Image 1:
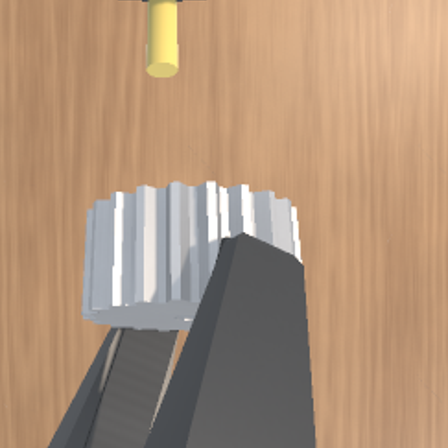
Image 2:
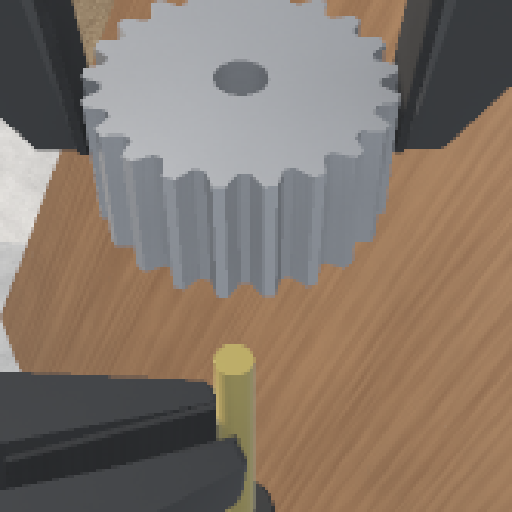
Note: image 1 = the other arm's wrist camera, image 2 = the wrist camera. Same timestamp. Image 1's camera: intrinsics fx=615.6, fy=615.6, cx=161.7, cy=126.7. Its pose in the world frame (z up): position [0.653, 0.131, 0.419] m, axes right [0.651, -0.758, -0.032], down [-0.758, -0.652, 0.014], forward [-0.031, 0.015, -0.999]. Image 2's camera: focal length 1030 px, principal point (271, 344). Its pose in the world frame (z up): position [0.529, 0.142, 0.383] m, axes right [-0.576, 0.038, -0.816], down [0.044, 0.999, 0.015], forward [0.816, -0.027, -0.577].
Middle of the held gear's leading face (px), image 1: (190, 216)
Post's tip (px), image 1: (162, 70)
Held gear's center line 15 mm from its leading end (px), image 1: (192, 301)
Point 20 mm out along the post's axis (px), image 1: (162, 165)
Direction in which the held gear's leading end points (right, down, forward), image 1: [0.00, -0.91, 0.42]
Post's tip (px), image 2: (233, 359)
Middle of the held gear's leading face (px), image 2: (242, 189)
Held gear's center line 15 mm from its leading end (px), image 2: (241, 96)
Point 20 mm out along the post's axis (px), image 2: (231, 268)
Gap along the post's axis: 28.4 mm
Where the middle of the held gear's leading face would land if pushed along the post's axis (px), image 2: (244, 327)
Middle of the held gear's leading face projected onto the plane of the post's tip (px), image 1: (188, 79)

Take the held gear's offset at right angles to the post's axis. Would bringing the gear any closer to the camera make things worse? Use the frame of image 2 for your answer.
No

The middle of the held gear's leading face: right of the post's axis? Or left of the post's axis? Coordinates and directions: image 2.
Right

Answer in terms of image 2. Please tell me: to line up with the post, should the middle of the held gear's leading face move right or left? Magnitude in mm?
Left, 1.7 mm

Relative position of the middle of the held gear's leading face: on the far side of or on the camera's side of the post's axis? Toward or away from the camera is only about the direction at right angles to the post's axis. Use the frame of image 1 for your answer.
Far side

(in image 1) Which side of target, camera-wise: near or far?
Far.
